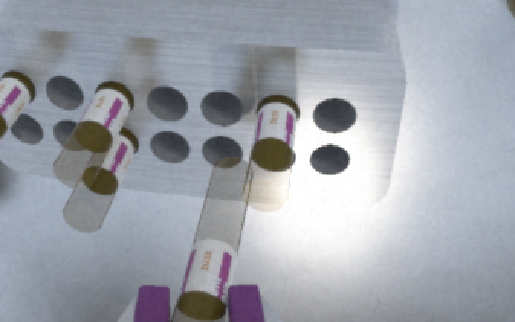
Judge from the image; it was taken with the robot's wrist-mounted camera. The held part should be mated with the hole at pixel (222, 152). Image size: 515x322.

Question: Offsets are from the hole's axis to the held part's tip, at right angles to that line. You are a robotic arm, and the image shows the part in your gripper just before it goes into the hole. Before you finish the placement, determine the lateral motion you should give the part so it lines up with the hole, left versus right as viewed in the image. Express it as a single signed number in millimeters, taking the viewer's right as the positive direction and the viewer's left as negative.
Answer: -4 mm

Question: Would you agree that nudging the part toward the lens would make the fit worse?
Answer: Yes
